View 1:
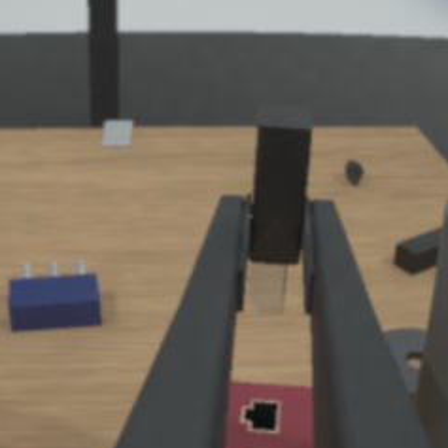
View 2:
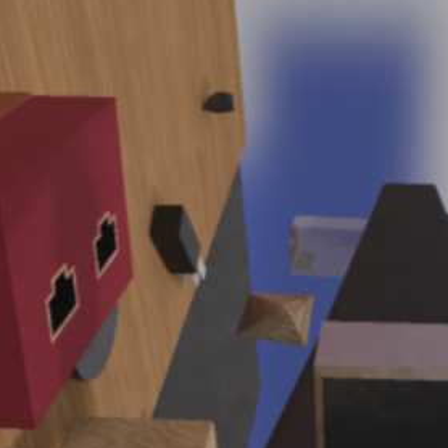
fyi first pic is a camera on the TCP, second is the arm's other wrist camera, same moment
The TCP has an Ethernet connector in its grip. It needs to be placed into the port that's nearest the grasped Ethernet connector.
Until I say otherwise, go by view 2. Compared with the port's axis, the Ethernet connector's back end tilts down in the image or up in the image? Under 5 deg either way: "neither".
neither
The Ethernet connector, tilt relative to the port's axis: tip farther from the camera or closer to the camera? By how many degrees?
Farther, 0.6 deg
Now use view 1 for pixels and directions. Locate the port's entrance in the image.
(264, 416)
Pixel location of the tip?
(269, 301)
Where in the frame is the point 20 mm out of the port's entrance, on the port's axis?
(269, 359)
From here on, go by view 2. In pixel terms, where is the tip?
(293, 245)
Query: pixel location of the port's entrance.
(106, 245)
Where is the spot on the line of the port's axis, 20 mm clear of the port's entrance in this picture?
(204, 248)
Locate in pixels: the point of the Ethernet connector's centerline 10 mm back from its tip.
(344, 248)
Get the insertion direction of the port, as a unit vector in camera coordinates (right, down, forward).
[-1.00, -0.03, 0.06]
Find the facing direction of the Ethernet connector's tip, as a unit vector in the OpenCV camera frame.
[-1.00, -0.05, 0.07]
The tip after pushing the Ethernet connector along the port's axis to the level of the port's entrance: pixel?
(106, 240)
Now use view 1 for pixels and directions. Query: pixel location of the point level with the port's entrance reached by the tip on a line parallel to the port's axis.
(261, 414)
